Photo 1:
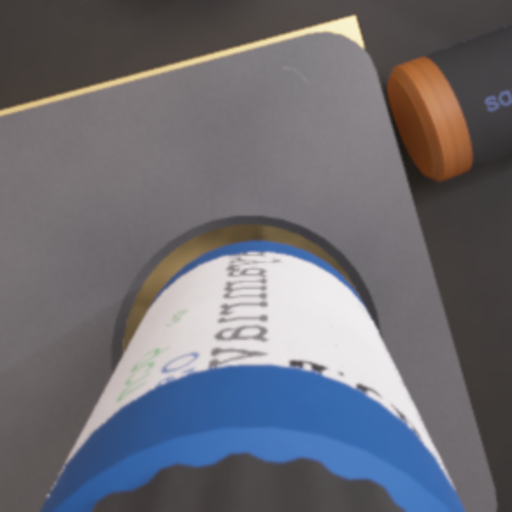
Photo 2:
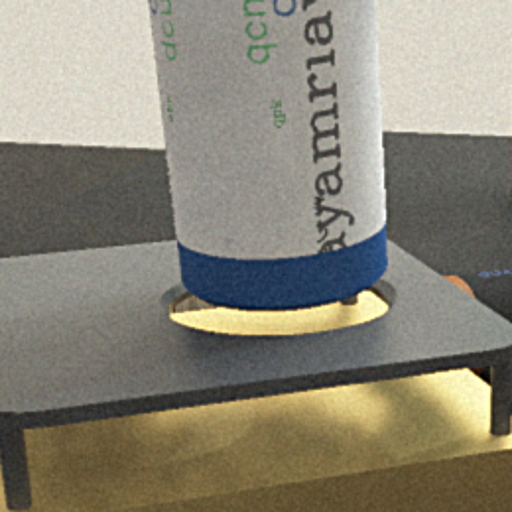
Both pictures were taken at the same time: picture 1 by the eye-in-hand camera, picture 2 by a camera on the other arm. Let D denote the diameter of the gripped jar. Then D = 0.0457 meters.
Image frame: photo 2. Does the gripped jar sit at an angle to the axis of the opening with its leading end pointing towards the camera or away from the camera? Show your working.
If it were straight, the gripped jar would be seen about 74° from end-on
It's seen about 71° from end-on
Its tail end leans 74 - 71 = 3° towards the camera, so its leading end points away from the camera
Answer: away
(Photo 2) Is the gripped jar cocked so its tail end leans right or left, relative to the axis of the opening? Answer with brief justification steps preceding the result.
Leading end at (285, 278)
50 mm back along its center line: (266, 47)
If it were straight, that would be at (276, 44)
The difference has a component of 10.6 px left
At about 4.85 px/mm, that's 10.6 / 4.85 = 2.2 mm
Its tail end leans asin(2.2 / 50) = 3° that way, so its leading end points right
Answer: left
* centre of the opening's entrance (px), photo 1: (248, 352)
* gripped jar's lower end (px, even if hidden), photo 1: (257, 359)
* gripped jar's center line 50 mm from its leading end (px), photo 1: (254, 504)
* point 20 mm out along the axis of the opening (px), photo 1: (251, 387)
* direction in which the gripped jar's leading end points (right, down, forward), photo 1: [-0.02, 0.02, 1.00]
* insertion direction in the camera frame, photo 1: [-0.07, 0.07, 1.00]
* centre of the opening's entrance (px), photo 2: (278, 296)
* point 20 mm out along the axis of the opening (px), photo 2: (275, 208)
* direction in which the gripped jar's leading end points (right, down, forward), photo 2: [0.06, 0.89, 0.46]
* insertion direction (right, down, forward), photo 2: [0.02, 0.91, 0.41]
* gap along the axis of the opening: 4.2 mm
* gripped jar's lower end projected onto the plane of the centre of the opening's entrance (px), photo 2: (286, 296)
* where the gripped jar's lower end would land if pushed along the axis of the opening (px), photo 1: (256, 352)
